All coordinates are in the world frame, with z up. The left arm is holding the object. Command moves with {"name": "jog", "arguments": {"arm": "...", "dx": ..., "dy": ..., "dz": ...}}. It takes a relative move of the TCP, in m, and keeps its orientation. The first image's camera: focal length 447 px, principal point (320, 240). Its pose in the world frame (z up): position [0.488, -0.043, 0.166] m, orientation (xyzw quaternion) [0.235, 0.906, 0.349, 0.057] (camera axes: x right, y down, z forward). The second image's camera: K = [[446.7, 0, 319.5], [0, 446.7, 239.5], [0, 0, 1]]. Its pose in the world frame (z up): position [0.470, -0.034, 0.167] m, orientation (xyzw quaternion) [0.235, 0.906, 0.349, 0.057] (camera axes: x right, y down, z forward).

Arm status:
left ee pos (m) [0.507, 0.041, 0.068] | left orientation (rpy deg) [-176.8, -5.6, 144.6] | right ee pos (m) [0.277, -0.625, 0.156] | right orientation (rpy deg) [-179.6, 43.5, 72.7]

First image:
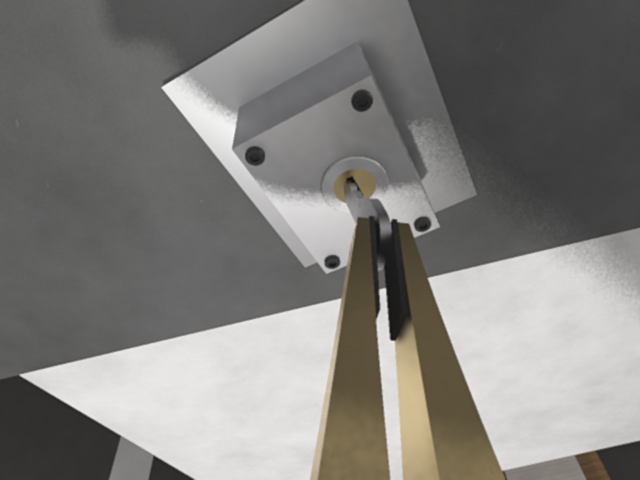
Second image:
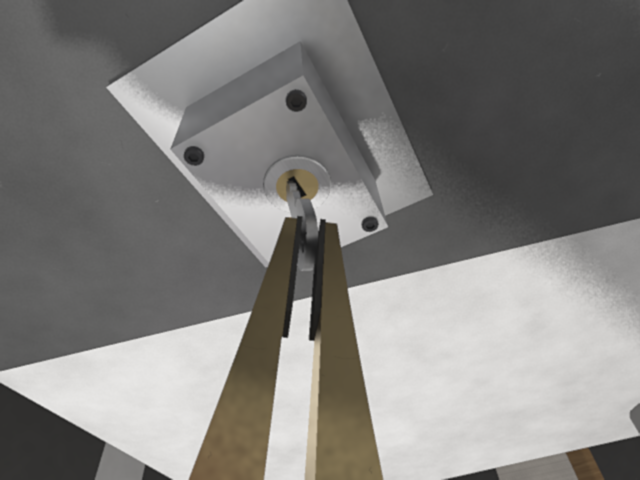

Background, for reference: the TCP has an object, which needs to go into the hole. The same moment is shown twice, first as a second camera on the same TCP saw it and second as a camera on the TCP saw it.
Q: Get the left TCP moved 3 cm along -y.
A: {"name": "jog", "arguments": {"arm": "left", "dx": 0.000, "dy": -0.030, "dz": 0.000}}
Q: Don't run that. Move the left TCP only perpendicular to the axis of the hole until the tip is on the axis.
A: {"name": "jog", "arguments": {"arm": "left", "dx": -0.002, "dy": 0.003, "dz": 0.000}}
